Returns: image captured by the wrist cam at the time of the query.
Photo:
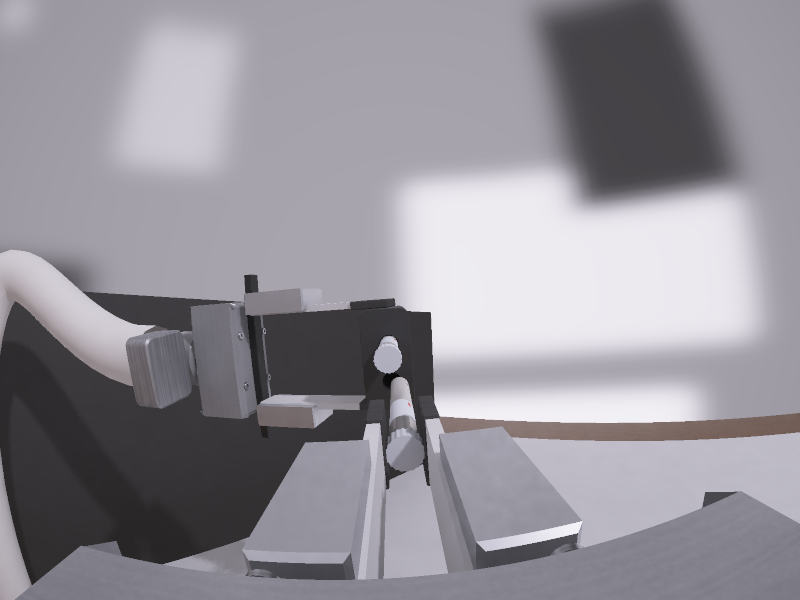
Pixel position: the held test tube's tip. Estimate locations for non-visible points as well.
(399, 385)
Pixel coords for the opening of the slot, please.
(392, 381)
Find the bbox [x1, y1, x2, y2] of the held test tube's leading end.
[391, 377, 407, 393]
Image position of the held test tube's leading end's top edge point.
(399, 377)
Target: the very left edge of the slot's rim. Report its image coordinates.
(382, 381)
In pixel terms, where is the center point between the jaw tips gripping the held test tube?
(403, 429)
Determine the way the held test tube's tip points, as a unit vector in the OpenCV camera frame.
[-0.02, -0.01, 1.00]
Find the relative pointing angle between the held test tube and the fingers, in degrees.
0°
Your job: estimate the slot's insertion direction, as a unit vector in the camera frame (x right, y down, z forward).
[-0.02, -0.01, 1.00]
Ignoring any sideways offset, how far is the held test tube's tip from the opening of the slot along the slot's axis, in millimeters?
Can't tell exactly from nearly end-on: roughly 6 to 30 mm. A look from the side would settle it.
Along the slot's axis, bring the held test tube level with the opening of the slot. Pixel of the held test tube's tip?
(399, 381)
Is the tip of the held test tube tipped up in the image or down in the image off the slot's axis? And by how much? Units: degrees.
0°
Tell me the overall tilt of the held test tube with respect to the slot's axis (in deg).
0°
